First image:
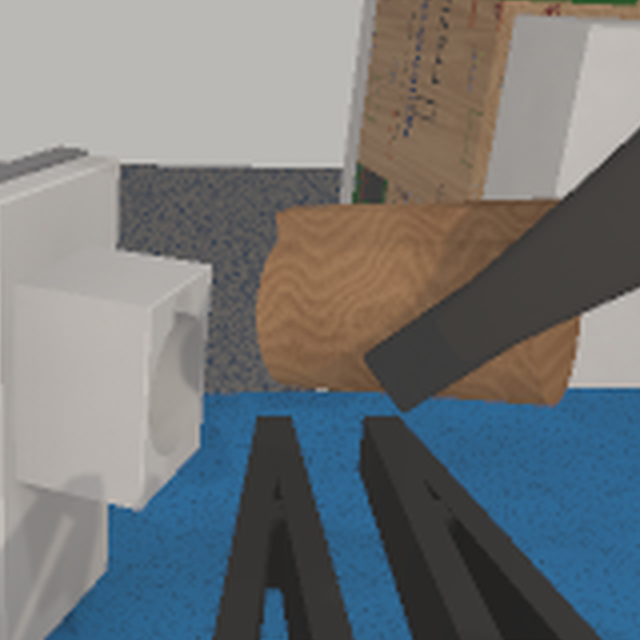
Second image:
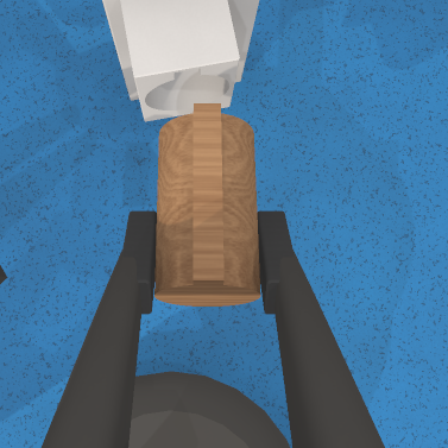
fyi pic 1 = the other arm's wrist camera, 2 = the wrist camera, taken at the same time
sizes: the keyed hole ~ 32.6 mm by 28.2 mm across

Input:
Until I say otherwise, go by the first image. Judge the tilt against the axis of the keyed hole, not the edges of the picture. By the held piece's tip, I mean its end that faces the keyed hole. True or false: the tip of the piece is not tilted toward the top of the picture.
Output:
True
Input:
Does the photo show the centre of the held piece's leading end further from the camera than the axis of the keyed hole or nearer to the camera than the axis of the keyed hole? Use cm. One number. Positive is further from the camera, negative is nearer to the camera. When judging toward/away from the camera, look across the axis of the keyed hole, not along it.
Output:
-0.48
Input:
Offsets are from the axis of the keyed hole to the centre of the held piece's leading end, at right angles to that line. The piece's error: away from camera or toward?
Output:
Toward the camera.
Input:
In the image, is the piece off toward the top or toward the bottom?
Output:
Top
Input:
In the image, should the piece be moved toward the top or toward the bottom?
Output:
Bottom
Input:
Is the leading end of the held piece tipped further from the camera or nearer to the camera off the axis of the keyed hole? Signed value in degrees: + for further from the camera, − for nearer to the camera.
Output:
14
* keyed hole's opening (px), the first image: [177, 385]
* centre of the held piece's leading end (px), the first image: [293, 310]
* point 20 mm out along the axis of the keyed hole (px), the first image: [276, 405]
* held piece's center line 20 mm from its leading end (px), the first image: [398, 313]
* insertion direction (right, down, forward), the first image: [-0.92, -0.21, 0.33]
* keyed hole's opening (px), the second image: [187, 94]
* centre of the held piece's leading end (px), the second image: [206, 136]
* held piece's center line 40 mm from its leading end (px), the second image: [207, 271]
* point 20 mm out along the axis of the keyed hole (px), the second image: [198, 152]
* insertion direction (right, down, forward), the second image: [-0.18, -0.97, 0.17]
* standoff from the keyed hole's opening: 2.08 cm
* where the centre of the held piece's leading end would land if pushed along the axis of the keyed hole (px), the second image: [193, 69]
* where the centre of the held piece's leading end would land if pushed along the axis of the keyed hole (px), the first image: [186, 292]
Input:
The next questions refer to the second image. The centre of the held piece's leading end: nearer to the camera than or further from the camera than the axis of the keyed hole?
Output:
nearer
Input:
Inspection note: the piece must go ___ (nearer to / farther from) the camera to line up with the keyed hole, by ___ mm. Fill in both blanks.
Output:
Farther from, 18.1 mm
